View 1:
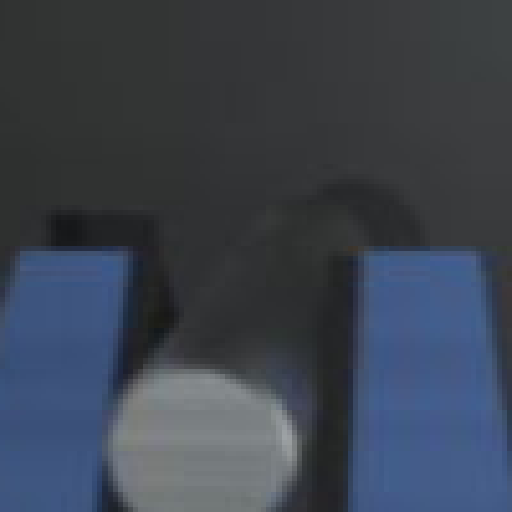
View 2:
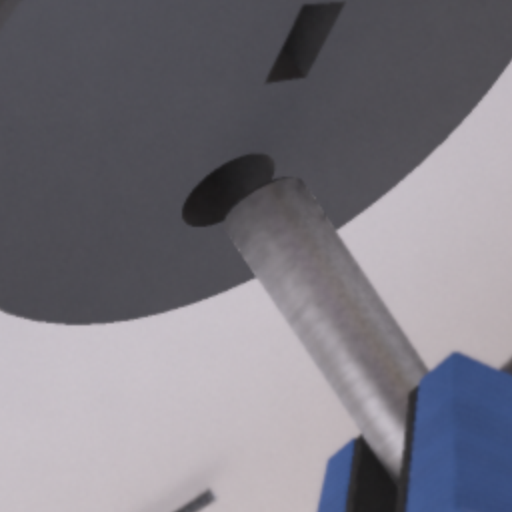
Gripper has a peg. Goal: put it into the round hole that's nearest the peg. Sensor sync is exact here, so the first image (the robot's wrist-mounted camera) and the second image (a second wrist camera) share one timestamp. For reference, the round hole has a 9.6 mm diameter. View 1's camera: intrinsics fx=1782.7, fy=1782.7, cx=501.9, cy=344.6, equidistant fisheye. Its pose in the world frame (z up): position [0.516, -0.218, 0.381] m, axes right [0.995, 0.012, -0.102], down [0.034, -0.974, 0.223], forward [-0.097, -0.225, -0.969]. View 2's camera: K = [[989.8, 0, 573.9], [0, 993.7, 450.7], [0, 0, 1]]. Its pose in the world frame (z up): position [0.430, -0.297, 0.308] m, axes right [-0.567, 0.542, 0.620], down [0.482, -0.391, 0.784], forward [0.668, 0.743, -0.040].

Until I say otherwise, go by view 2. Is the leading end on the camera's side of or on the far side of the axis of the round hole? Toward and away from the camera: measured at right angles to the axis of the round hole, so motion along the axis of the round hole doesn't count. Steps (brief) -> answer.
View 2: leading end at [261, 201], round hole at [229, 191]
View 1: leading end at [310, 258], round hole at [355, 252]
Let g be the gap along the axis, d the offset away from view 2's camera, and s the offset to the right in view 2
s ≈ 1.6 mm
In view 2 it looks 2.2 mm out along the axis: 0.91 g + 0.42 d = 2.2
In view 1 it looks 2.4 mm out along the axis: 0.25 g - 0.97 d - 0.03 s = 2.4
Solving: g = 3.2 mm, d = -1.7 mm
Answer: camera's side

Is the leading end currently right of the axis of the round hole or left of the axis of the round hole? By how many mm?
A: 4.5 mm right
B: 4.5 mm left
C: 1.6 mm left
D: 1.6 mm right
D

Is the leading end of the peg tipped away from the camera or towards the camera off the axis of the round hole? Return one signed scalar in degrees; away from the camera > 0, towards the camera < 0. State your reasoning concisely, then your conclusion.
Leading end at [261, 201]
20 mm back along its center line: [389, 392]
If it were straight, that would be at [401, 380]
The difference has a component of 3.3 px away from the camera
At about 2.31 px/mm, that's 3.3 / 2.31 = 1.4 mm
Its rear end leans asin(1.4 / 20) = 4° that way, so its leading end points towards the camera
Answer: -4

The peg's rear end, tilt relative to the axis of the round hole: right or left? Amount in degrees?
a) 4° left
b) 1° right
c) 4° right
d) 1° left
a
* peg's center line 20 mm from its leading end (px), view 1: [270, 327]
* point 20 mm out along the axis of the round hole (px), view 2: [366, 366]
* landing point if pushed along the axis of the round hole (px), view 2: [239, 173]
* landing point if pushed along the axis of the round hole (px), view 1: [320, 249]
